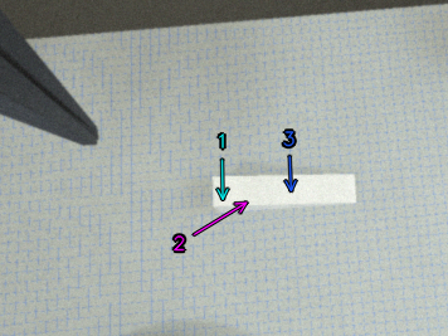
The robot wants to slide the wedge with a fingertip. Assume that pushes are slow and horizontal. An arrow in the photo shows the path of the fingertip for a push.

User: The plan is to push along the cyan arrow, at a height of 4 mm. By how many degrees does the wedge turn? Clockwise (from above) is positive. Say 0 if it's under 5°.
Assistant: -18

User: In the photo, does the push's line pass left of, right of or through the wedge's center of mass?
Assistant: Left of it

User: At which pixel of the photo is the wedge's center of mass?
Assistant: [269, 192]
